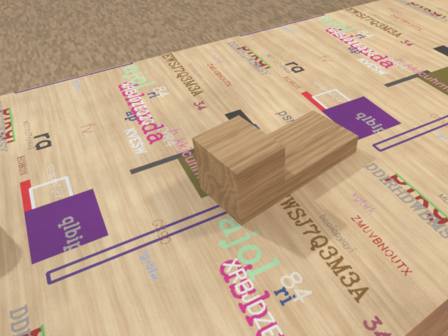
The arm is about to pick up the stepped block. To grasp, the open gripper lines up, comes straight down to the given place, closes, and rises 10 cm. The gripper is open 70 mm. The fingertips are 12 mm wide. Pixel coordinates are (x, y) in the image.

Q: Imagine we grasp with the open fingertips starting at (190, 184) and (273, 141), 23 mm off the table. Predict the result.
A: It's held firmly, and lifts cleanly.
